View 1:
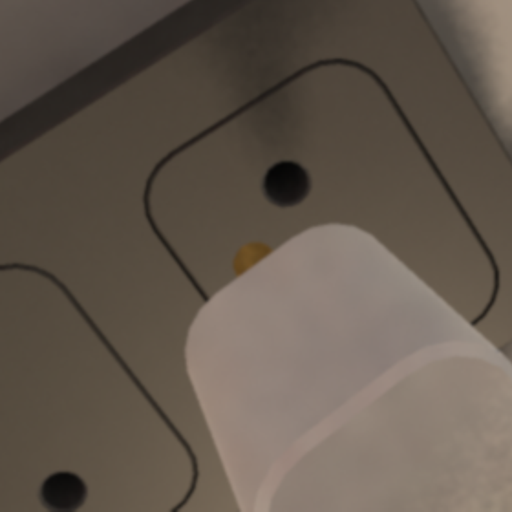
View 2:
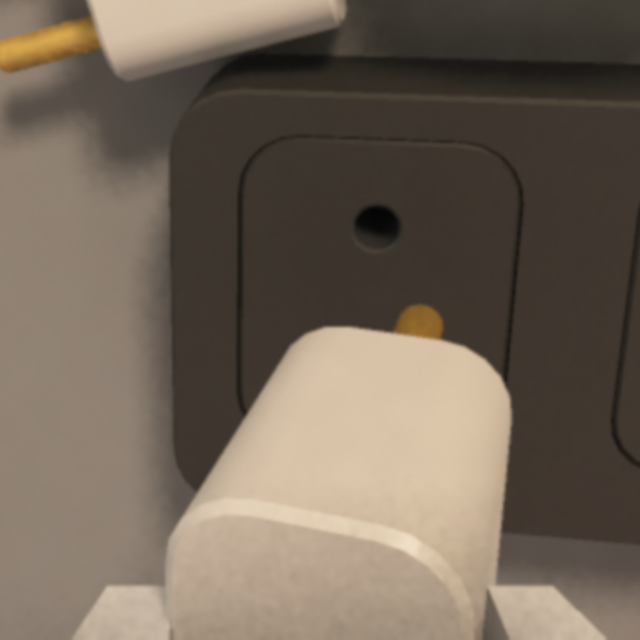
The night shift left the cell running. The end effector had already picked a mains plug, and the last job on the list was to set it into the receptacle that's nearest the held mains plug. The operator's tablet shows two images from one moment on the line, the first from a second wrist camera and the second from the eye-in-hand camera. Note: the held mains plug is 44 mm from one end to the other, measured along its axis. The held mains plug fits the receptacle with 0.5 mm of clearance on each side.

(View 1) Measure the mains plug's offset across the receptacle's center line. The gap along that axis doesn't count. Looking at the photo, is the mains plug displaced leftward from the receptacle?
Yes

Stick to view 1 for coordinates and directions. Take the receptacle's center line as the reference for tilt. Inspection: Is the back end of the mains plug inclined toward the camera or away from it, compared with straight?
The back end is inclined 3.2° toward the camera.

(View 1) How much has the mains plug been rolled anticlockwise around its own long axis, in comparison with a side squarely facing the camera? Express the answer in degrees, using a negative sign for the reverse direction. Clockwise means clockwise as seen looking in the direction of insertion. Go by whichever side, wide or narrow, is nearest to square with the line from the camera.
0.7

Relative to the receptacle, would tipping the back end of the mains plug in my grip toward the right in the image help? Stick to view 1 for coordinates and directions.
No

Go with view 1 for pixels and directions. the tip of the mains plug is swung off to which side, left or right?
left

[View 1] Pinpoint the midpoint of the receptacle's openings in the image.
[327, 243]

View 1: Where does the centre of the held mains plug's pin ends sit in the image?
[302, 330]

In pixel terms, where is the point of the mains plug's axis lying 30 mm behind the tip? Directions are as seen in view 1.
[401, 474]

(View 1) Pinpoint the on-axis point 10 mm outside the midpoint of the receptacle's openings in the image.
[338, 278]

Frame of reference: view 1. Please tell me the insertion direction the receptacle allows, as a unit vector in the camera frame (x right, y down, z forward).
[-0.13, -0.24, 0.96]

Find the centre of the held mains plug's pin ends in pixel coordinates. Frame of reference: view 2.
[416, 407]

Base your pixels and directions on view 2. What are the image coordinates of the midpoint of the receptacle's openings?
[372, 303]

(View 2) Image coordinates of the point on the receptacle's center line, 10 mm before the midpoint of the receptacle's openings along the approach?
[371, 339]

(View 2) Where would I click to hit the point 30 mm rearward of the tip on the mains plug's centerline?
[353, 590]

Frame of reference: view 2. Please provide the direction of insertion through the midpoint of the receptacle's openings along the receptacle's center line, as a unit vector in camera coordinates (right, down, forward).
[0.15, -0.31, 0.94]

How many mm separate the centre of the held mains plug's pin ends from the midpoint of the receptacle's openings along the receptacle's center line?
20.8 mm

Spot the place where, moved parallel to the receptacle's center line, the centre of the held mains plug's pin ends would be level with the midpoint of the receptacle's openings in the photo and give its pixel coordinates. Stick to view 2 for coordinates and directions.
[412, 322]

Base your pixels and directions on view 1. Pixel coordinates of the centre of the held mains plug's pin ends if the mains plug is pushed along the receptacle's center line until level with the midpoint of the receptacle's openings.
[285, 250]

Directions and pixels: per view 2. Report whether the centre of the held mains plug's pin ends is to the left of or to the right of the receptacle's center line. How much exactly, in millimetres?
right, 4.6 mm

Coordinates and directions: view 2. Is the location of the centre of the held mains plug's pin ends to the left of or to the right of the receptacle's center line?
right
